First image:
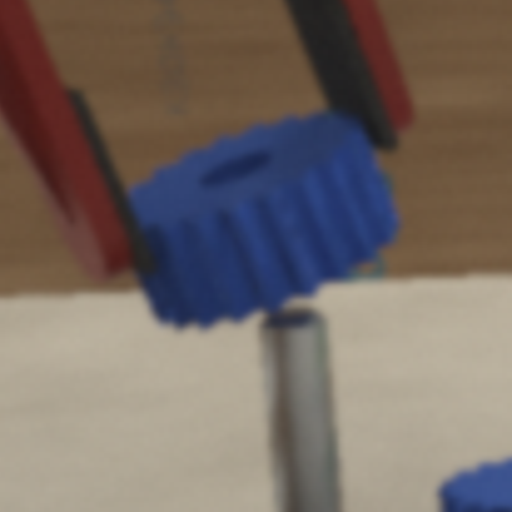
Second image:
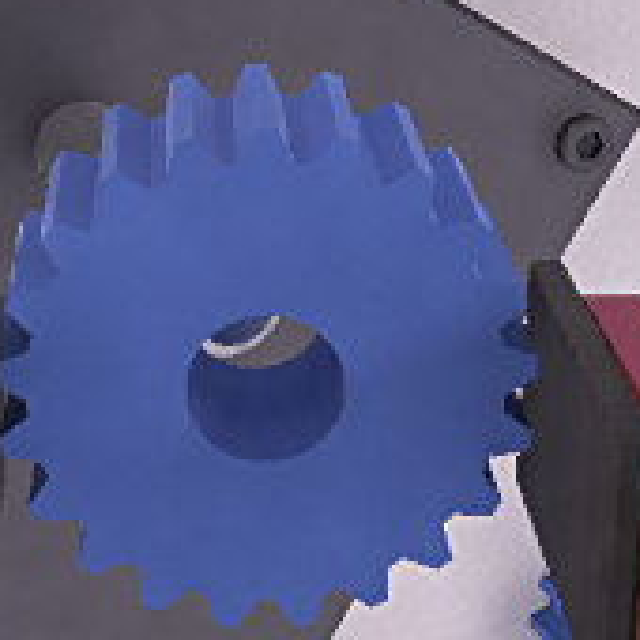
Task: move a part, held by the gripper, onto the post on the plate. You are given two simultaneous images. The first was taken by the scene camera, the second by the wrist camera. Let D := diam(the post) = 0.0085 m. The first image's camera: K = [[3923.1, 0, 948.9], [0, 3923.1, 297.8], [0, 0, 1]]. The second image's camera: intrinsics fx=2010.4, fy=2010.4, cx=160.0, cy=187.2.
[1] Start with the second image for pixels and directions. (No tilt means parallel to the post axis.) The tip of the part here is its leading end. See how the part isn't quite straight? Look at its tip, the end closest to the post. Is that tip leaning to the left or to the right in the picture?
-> Right

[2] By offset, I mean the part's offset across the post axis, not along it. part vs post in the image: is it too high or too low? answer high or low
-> high
